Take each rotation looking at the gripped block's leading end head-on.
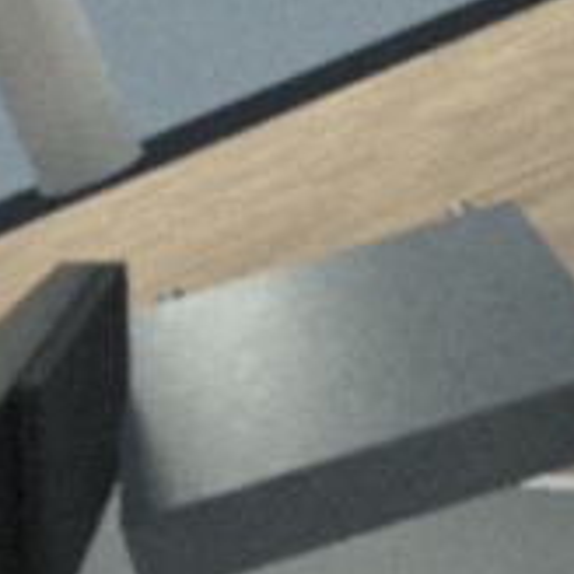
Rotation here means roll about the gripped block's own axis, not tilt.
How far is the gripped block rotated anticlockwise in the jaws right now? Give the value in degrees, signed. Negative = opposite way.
-13
